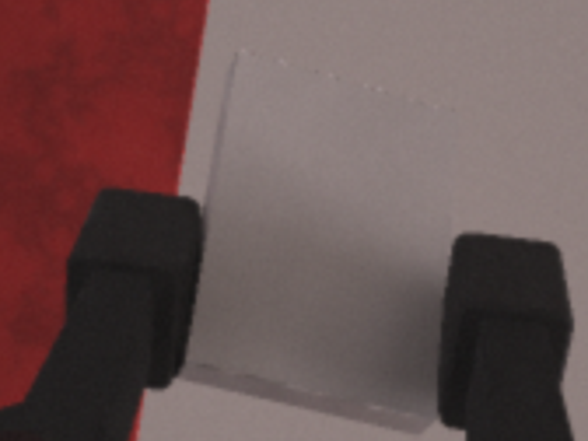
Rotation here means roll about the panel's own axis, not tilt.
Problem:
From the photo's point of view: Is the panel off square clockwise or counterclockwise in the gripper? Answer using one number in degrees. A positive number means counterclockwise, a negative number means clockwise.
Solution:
-15
